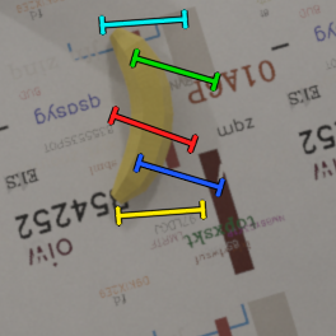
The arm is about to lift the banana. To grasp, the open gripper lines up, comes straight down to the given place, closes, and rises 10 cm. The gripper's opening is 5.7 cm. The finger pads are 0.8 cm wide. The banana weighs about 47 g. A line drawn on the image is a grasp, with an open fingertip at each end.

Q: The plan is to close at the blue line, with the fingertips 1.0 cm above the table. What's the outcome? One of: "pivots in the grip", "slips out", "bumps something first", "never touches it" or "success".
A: bumps something first
